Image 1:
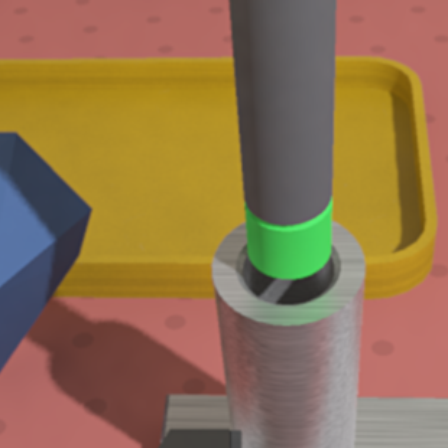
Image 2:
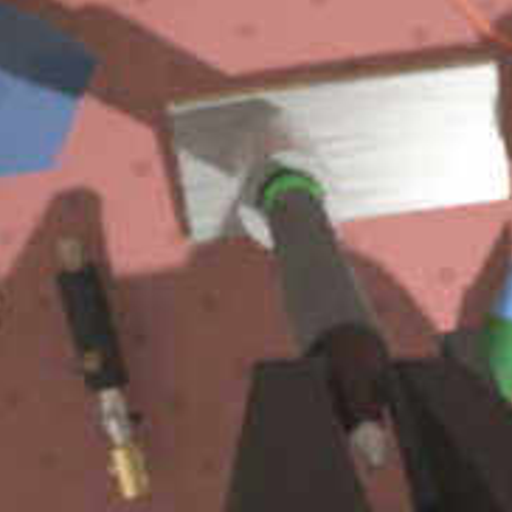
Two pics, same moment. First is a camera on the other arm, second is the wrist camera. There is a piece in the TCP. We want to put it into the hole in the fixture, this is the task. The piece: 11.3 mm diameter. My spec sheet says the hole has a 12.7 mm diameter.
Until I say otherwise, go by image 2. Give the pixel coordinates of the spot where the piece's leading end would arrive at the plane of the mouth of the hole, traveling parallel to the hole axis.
(290, 199)
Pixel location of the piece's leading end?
(291, 201)
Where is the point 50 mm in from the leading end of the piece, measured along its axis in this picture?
(316, 278)
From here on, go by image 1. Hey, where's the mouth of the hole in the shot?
(288, 265)
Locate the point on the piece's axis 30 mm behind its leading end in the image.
(284, 70)
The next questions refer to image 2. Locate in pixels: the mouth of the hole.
(290, 201)
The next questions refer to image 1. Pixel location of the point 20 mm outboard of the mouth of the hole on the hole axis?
(284, 155)
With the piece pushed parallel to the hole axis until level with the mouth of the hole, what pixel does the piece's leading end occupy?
(289, 262)
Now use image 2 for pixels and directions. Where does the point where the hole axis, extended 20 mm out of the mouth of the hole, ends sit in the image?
(298, 227)
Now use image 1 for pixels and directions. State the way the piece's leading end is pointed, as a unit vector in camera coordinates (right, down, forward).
[0.05, 0.59, 0.80]
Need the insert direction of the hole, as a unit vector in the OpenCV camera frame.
[0.05, 0.59, 0.80]
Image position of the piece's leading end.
(289, 252)
